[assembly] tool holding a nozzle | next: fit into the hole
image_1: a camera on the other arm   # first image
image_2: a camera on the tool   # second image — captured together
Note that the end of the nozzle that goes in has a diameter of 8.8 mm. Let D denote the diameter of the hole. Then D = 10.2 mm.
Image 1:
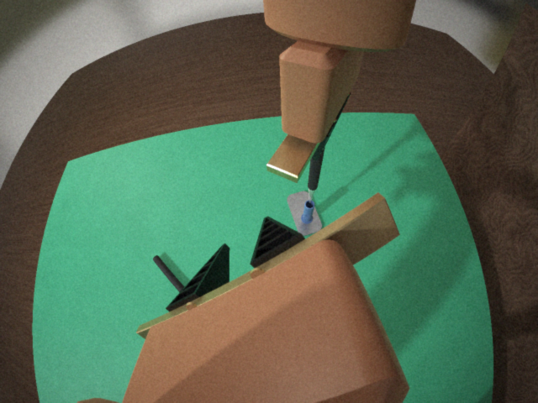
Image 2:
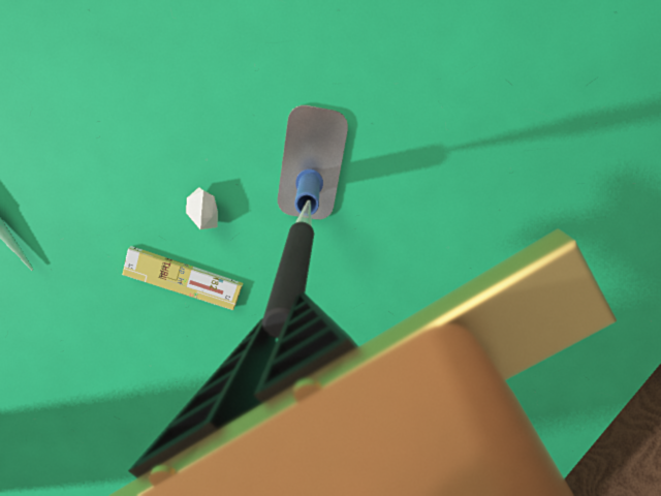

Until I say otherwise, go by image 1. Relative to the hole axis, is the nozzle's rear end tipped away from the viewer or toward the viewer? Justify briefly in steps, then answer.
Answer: Tip at [309, 202]
50 mm back along its center line: [313, 181]
If it were straight, that would be at [314, 180]
The difference has a component of 1.9 px toward the viewer
At about 0.8 px/mm, that's 1.9 / 0.8 = 2.4 mm
Its rear end leans asin(2.4 / 50) = 3° that way, so its tip points away from the viewer
=> Toward
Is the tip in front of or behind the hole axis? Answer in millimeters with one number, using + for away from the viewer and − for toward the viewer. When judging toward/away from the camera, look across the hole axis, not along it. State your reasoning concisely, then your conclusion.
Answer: Image 1: tip at [309, 202], hole at [309, 204]
Image 2: tip at [308, 201], hole at [306, 204]
Let g be the gap along the axis, d the offset away from image 1's camera, and s the offset to the right in image 1
s ≈ -0.4 mm
In image 1 it looks 2.7 mm out along the axis: 0.46 g + 0.89 d = 2.7
In image 2 it looks -1.4 mm out along the axis: 0.3 g - 0.8 d + 0.51 s = -1.4
Solving: g = 1.7 mm, d = 2.1 mm
=> 2.1
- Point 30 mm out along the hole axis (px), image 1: [312, 192]
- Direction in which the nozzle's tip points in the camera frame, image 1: [0.09, 0.42, 0.90]
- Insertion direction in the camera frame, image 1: [0.07, 0.46, 0.88]
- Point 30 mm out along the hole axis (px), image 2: [304, 224]
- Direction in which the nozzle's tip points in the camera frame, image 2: [0.03, -0.42, 0.91]
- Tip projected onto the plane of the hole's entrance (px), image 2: [308, 200]
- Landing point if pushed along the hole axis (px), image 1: [309, 202]
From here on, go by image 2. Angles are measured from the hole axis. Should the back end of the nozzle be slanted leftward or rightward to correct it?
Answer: It should be slanted rightward.
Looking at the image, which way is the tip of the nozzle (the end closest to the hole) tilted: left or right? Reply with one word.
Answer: right
